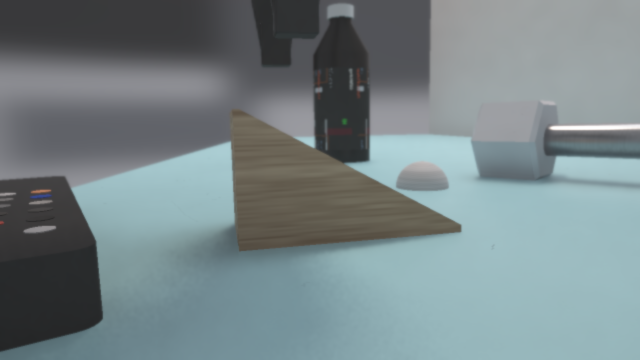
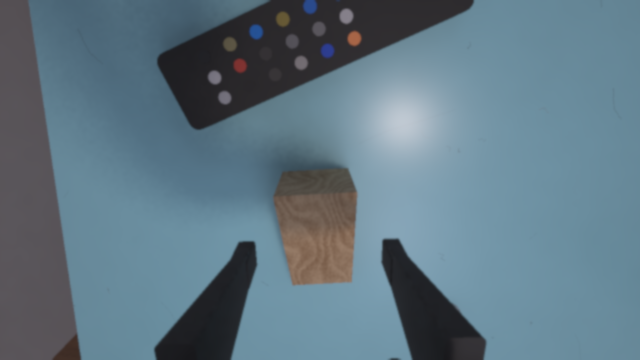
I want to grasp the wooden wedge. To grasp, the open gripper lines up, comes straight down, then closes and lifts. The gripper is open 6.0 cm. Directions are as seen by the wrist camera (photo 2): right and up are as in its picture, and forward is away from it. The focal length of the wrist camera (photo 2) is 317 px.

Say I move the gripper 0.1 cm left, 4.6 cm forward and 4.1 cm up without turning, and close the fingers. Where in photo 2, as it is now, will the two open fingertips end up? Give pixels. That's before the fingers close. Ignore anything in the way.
(269, 170) and (365, 168)

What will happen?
It's held firmly, and lifts cleanly.
